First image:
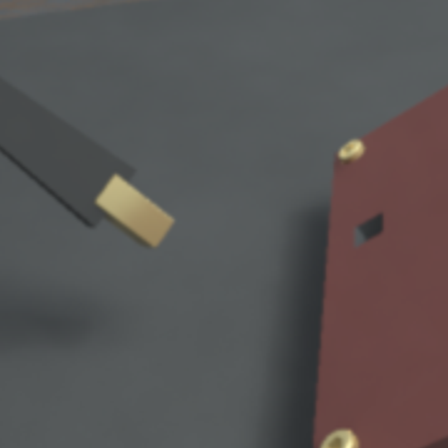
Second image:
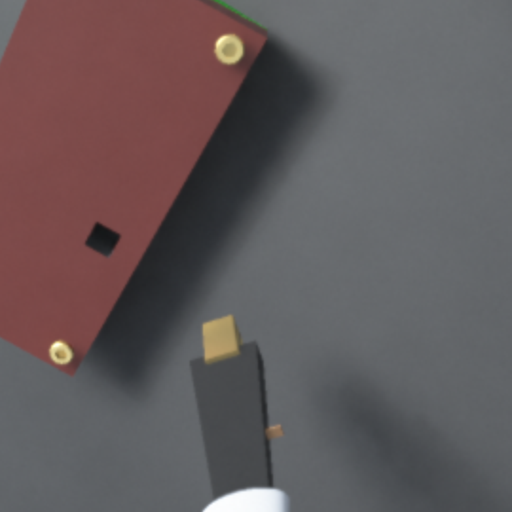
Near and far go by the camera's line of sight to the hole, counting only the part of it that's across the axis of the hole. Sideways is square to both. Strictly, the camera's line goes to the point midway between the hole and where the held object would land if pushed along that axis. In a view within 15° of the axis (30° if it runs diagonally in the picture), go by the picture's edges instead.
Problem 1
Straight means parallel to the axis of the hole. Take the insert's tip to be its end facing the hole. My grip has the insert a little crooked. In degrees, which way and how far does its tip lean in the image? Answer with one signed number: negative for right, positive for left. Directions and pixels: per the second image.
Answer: 7°
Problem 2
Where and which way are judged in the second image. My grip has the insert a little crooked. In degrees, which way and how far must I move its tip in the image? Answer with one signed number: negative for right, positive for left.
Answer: -7°
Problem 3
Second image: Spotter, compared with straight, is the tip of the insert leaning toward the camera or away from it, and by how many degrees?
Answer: Away from the camera, 2°
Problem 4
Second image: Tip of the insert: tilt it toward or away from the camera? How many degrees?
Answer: Toward, 2°
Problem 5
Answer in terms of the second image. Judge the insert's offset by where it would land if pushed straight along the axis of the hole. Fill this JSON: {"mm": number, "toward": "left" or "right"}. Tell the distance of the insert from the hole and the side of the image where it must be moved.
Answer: {"mm": 31, "toward": "left"}
